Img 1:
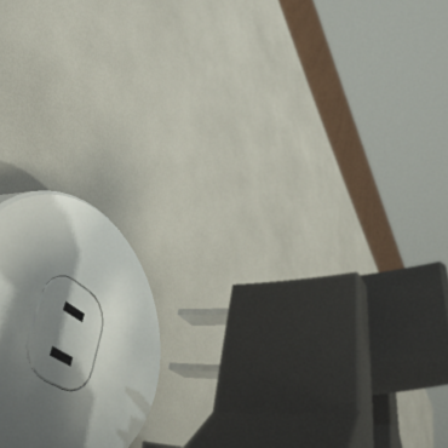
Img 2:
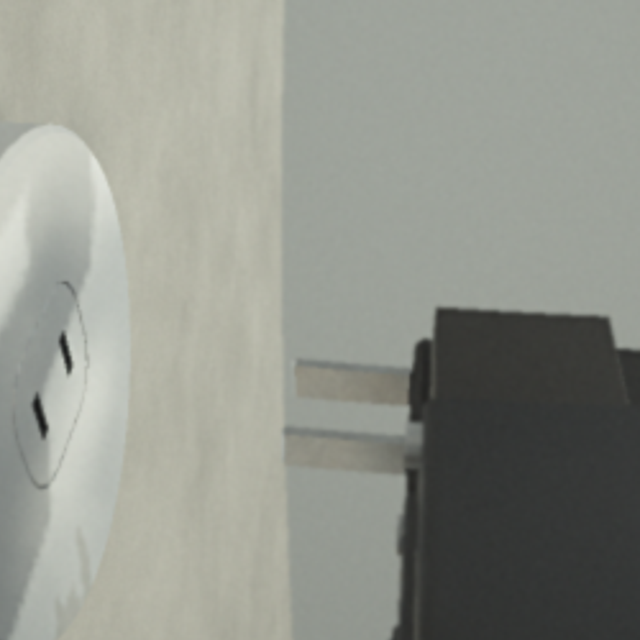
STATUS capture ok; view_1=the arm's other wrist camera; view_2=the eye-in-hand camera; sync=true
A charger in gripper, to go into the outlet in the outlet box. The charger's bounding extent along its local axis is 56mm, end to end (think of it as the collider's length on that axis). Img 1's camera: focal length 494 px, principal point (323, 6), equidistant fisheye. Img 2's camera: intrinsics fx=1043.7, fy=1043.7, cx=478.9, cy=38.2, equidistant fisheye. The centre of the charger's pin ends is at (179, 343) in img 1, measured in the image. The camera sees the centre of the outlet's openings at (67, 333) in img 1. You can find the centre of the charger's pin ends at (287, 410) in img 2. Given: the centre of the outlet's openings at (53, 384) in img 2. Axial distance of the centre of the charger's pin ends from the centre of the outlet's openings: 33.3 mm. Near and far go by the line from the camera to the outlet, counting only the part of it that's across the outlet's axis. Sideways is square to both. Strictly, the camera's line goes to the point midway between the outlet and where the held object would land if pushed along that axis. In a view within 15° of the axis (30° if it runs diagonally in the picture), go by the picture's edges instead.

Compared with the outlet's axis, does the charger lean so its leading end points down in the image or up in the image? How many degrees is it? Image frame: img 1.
up, 1°

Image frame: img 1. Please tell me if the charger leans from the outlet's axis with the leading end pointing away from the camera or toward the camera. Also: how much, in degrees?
toward, 3°

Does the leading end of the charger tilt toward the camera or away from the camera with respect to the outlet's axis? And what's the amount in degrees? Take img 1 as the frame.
toward, 3°

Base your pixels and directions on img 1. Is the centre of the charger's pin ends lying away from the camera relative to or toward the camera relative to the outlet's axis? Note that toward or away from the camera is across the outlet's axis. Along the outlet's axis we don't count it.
away

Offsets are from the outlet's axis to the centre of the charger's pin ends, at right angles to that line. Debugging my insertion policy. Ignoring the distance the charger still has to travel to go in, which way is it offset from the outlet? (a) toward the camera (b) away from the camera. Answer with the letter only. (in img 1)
b
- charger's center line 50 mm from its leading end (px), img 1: (422, 326)
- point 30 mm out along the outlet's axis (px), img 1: (165, 341)
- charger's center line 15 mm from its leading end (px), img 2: (399, 420)
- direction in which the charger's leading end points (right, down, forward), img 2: [-0.99, -0.08, -0.06]
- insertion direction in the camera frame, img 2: [-1.00, -0.04, -0.04]
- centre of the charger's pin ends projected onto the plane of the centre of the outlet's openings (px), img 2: (54, 389)
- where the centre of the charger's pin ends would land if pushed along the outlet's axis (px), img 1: (69, 335)

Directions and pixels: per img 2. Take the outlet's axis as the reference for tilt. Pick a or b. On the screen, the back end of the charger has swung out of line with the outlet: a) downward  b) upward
a

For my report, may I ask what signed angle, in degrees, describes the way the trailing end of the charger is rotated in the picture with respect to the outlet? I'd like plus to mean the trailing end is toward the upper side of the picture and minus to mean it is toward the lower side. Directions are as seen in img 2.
-2°
